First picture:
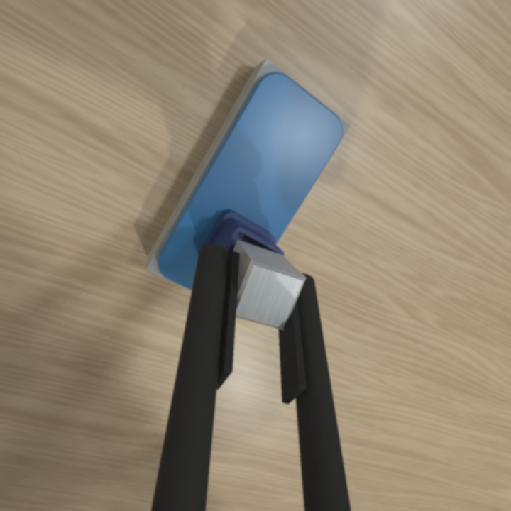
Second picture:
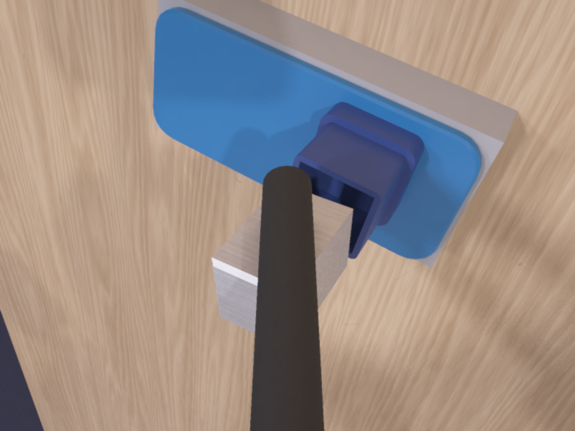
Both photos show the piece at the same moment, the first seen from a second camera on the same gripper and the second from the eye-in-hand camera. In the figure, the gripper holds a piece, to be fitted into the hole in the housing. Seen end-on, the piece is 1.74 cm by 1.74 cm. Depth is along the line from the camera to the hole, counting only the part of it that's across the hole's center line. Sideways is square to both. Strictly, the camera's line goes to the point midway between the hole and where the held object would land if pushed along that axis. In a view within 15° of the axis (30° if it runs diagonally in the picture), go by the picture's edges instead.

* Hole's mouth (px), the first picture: (247,264)
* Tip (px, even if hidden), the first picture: (251,269)
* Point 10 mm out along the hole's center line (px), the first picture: (254,273)
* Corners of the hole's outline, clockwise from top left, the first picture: (239,231), (280,254), (255,294), (213,274)
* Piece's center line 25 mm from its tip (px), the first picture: (266,294)
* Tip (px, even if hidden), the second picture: (316,222)
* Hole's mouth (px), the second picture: (326,209)
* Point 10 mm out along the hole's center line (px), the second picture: (307,233)
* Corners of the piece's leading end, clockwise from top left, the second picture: (286,185), (350,208), (345,258), (286,235)
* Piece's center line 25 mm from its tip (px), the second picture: (257,298)
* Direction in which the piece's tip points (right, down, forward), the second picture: [0.50, -0.58, 0.64]
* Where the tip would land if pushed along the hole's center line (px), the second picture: (326,209)
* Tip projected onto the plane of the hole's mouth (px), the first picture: (247,264)

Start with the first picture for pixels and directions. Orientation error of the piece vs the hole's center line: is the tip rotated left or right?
Right

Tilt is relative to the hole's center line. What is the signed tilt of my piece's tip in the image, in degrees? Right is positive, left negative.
2.6°

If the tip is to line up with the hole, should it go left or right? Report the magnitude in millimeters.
0.0 mm

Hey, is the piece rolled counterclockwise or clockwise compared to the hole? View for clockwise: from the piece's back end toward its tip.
Counterclockwise

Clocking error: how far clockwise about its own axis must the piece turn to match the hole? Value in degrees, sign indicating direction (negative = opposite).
+10.6

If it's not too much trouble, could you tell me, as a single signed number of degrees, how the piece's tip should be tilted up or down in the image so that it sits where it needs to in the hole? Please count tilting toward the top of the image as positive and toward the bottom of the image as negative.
+3.0°

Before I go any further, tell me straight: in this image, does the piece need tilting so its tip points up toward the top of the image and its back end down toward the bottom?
Yes
